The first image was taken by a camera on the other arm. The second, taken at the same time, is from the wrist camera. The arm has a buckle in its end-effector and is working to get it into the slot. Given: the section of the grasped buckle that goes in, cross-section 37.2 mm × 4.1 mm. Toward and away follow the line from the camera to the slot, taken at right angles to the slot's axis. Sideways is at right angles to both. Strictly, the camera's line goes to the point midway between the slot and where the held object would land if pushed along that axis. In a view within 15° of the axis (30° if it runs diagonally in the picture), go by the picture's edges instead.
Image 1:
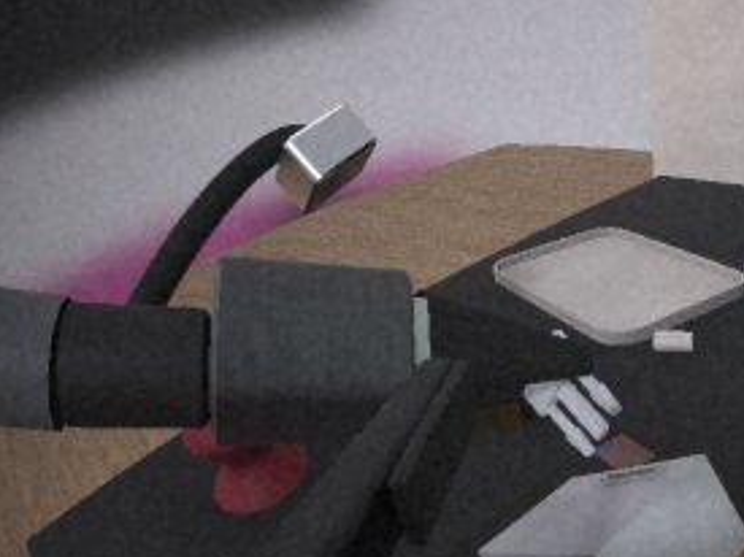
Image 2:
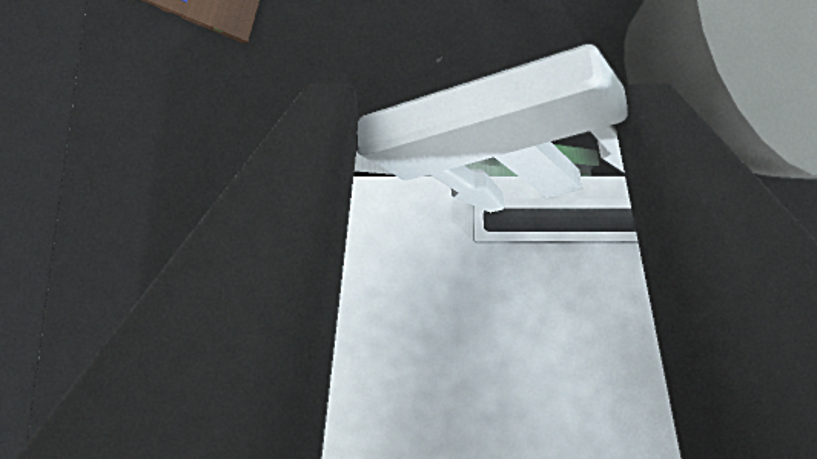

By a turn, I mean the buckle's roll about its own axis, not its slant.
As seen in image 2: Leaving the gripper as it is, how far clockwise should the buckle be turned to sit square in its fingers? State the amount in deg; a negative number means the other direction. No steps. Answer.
+5
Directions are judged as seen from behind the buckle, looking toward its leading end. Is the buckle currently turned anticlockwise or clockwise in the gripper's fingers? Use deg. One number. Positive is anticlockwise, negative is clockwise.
+5
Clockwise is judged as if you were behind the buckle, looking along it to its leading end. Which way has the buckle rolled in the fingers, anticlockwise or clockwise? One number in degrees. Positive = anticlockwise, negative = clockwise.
+5
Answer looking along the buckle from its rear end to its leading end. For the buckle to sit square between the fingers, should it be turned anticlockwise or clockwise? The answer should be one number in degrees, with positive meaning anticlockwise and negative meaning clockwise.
-5
